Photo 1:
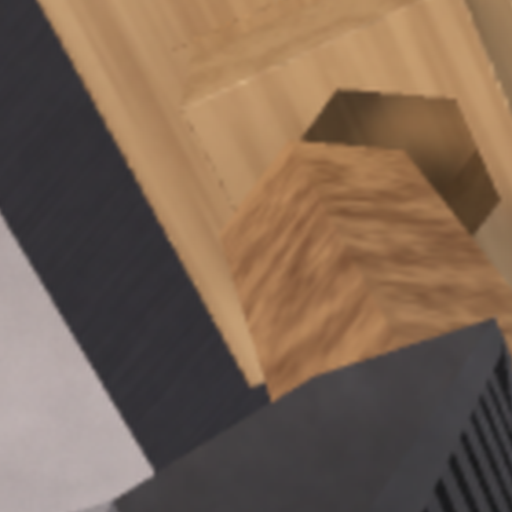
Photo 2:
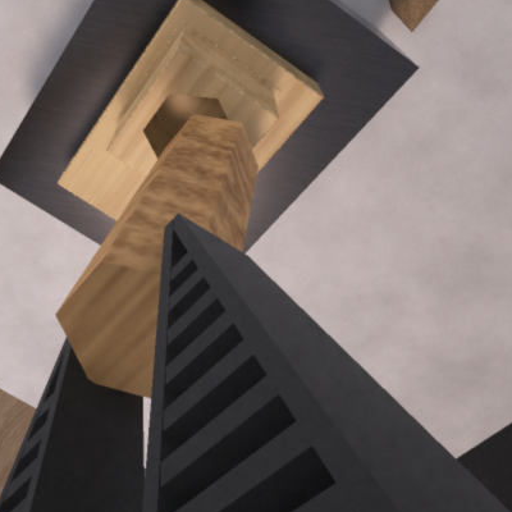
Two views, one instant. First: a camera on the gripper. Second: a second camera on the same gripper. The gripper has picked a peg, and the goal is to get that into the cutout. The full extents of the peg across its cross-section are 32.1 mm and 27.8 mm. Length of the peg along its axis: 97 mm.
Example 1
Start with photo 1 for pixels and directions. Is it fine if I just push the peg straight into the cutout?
No. Swing the peg's back end 8° left and 2° to the far side, pivoting on its tip. Turn it 3° counterclockwise, as seen from its back end. Shift the peg 8.2 mm right and 3.5 mm to the near side. Then push it straight in.
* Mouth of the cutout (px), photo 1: (386, 191)
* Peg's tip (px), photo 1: (333, 242)
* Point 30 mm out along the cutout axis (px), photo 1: (400, 271)
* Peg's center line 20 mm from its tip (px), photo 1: (358, 290)
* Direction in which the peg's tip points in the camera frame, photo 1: [-0.20, -0.36, 0.91]
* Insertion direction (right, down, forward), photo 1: [-0.07, -0.42, 0.90]
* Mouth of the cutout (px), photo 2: (189, 135)
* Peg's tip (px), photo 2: (211, 157)
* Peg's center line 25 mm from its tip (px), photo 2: (199, 185)
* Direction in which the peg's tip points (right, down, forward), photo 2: [0.23, -0.36, 0.91]
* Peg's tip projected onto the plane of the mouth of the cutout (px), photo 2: (211, 147)
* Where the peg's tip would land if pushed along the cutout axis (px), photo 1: (332, 221)
